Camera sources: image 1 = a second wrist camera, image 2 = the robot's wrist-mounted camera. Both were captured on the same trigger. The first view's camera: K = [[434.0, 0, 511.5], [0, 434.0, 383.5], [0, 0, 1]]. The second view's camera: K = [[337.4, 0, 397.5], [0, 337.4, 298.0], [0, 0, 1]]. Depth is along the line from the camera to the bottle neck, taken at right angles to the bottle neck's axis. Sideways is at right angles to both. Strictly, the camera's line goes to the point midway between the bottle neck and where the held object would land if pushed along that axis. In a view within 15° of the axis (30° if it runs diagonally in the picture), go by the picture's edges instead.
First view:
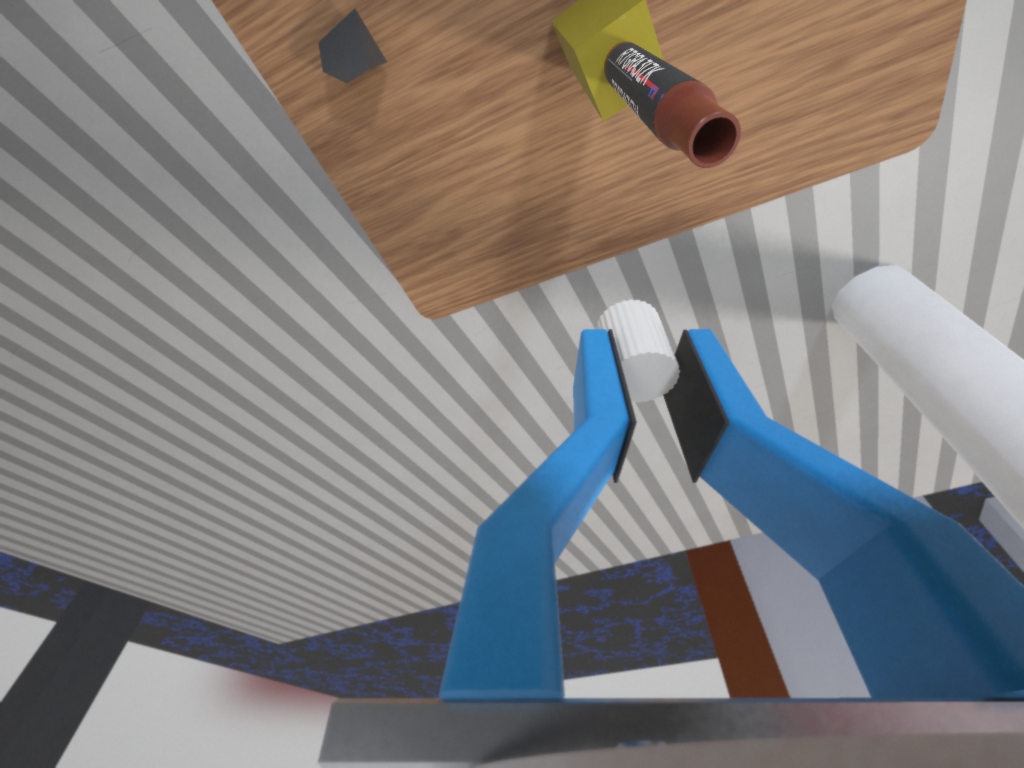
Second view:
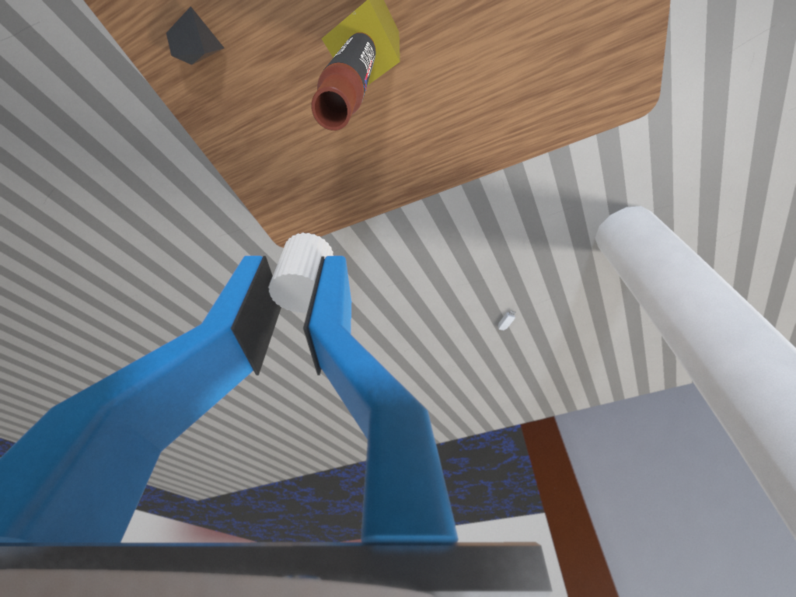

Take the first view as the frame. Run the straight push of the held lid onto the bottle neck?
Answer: No. Shift the held lid 34 mm to the right and 25 mm toward the viewer. Then slide it straight on.
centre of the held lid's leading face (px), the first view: [627, 325]
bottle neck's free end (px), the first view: [714, 141]
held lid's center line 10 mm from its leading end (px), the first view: [634, 351]
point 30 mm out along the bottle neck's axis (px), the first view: [780, 196]
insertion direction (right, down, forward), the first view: [0.00, -0.69, 0.73]
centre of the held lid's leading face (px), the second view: [309, 253]
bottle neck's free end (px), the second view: [331, 109]
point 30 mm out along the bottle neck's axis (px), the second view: [309, 152]
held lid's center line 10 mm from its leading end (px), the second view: [303, 273]
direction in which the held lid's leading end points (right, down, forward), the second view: [0.00, -0.71, 0.71]
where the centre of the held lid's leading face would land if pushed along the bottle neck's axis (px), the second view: [313, 240]
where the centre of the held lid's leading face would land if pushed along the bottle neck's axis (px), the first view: [621, 309]
